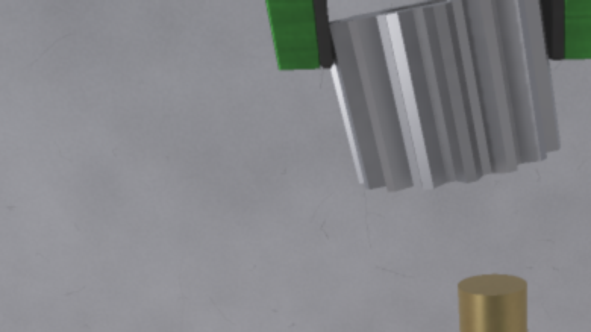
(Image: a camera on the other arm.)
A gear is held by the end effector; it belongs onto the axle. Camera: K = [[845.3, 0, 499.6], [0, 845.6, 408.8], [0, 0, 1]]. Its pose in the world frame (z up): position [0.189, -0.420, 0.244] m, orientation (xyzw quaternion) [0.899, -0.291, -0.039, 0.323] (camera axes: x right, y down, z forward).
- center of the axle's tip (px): (492, 284)

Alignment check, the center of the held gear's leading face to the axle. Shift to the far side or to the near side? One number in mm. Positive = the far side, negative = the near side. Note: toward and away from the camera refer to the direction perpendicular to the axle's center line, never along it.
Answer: +3.1
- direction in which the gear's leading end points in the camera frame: [0.17, 0.87, 0.46]

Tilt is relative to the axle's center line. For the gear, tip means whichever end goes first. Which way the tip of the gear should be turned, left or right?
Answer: It should be turned to the left.

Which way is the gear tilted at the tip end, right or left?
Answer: Right

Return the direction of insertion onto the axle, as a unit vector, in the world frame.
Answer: [-0.54, -0.81, 0.20]

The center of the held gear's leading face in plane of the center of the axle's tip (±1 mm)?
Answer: no
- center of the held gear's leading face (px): (460, 161)

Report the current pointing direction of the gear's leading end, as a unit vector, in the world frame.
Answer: [-0.41, -0.89, 0.18]

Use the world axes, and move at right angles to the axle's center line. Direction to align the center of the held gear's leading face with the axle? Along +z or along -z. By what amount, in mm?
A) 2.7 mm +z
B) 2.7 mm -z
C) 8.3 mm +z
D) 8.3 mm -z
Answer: B

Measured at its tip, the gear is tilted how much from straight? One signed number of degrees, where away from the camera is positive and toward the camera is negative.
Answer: +2°
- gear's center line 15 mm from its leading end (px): (437, 41)

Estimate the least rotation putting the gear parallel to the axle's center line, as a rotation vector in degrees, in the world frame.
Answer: [-2, -1, -9]
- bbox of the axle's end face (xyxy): [457, 274, 527, 295]
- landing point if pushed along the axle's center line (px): (465, 291)
